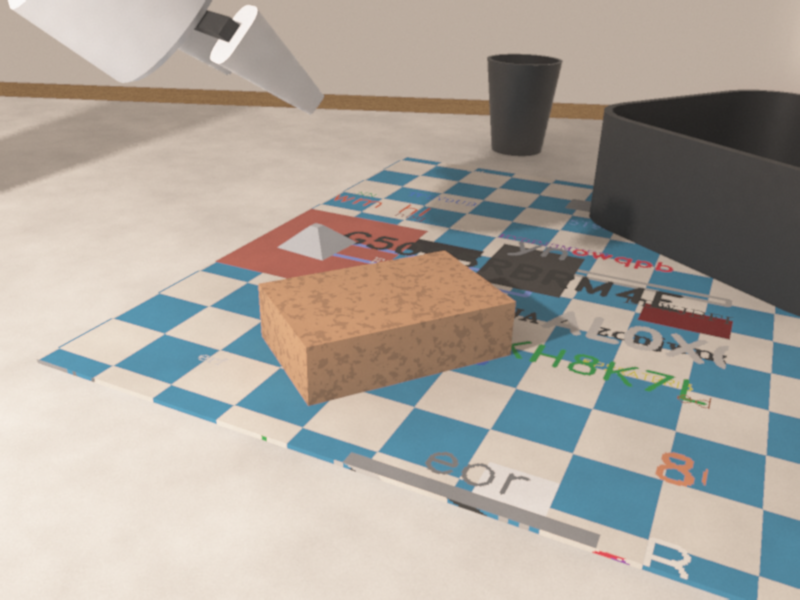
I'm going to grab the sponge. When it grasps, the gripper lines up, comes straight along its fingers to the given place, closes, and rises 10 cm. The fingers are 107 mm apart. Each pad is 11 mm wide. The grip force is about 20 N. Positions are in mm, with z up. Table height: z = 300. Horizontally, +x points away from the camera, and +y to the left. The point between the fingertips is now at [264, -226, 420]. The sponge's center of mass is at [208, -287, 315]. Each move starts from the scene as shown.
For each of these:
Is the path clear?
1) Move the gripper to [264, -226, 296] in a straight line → No
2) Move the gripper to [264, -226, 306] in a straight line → No
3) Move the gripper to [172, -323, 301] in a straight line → No
